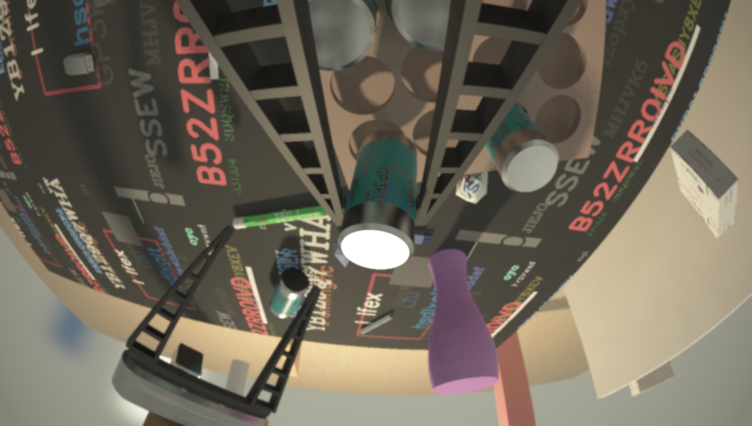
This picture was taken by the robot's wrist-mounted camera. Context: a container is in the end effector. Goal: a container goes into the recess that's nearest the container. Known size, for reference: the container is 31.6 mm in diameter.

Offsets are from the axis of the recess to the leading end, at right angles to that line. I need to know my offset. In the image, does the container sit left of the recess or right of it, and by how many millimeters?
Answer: Right of it, 6 mm
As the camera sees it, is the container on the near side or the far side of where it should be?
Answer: the near side
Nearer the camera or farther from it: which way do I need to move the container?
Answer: Farther from it.
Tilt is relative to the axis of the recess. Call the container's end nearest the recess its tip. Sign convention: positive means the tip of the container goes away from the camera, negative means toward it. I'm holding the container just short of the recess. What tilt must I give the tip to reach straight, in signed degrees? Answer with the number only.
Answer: 6
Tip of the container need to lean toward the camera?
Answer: No
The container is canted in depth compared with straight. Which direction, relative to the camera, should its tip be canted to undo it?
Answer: Away from the camera
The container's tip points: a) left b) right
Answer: b
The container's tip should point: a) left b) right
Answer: a
